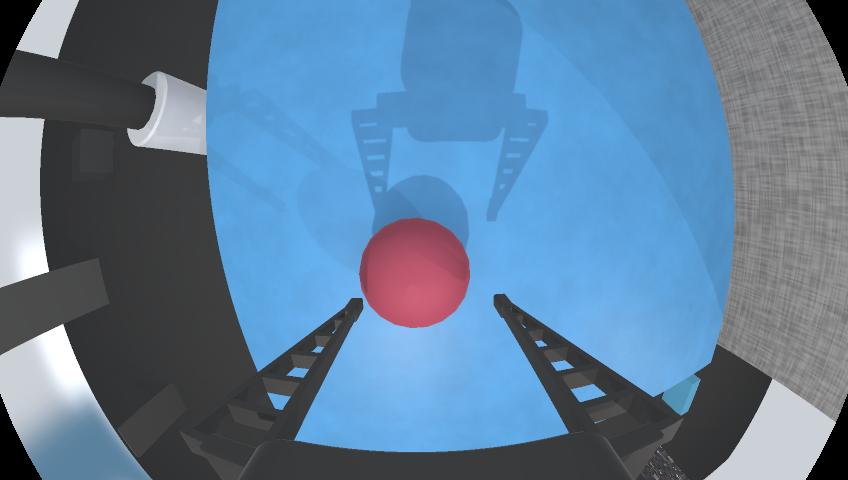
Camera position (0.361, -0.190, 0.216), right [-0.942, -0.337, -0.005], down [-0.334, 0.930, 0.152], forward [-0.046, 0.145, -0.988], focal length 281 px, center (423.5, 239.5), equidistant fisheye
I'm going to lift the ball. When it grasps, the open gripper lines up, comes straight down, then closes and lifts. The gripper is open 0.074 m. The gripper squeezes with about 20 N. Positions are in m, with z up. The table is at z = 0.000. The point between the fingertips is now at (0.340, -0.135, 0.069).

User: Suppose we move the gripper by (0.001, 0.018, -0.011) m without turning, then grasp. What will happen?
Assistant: It slips out as the fingers close.

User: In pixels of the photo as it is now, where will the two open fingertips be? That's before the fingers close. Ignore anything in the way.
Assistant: (358, 320) and (477, 318)

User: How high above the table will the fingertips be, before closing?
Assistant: 0.057 m
